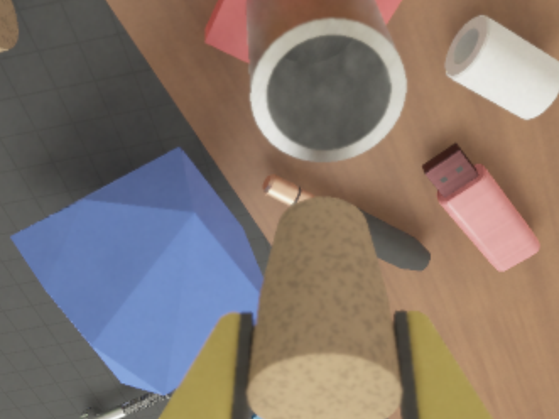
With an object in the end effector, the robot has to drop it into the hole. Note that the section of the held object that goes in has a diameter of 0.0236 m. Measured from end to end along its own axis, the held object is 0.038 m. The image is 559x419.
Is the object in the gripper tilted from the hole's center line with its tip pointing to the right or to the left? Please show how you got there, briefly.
Tip at (322,230)
30 mm back along its center line: (323,355)
If it were straight, that would be at (341,344)
The difference has a component of 19.4 px to the left
At about 5.92 px/mm, that's 19.4 / 5.92 = 3.3 mm
Its tail end leans asin(3.3 / 30) = 6° that way, so its tip points to the right
Answer: Right
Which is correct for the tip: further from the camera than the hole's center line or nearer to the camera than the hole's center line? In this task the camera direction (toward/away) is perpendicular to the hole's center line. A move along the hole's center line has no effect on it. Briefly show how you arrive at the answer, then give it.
Tip at (322,230), hole at (329,96)
Gap along the axis ≈ 11.9 mm
Pushed straight in, it lands at (316,195)
Its miss has a component of 93.8 px further from the camera
Scale that way ≈ 4.25 px/mm
Offset = 93.8 / 4.25 = 22.1 mm
Answer: Further
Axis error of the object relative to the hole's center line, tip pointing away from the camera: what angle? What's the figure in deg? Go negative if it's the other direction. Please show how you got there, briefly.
If it were straight, the object would be seen about 40° from end-on
It's seen about 45° from end-on
Its tail end leans 45 - 40 = 5° further from the camera, so its tip points nearer to the camera
Answer: -5
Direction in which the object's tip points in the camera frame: [0.00, -0.76, 0.65]
